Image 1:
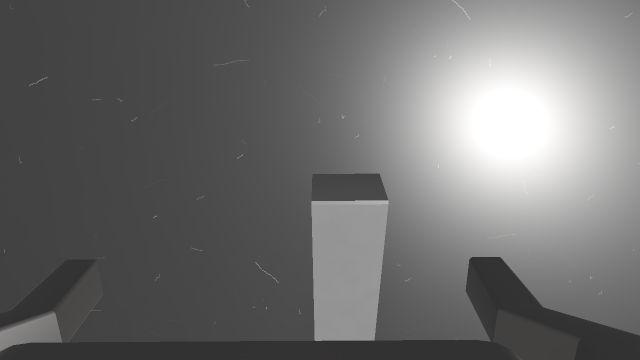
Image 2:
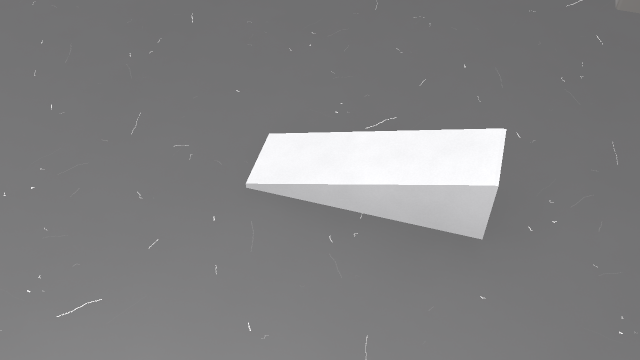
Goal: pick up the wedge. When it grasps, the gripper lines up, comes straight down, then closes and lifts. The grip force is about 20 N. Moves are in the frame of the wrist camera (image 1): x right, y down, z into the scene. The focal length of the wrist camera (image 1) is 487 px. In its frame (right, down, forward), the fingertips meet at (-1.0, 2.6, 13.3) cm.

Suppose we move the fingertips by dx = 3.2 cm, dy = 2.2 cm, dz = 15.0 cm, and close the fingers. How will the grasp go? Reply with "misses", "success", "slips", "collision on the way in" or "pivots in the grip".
success

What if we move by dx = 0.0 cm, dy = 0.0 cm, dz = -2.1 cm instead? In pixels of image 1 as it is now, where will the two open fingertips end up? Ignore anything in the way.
(58, 296) and (495, 293)

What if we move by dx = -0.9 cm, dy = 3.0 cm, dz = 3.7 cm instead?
(123, 343) and (410, 341)

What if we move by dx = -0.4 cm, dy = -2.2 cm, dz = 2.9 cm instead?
(127, 195) and (427, 193)
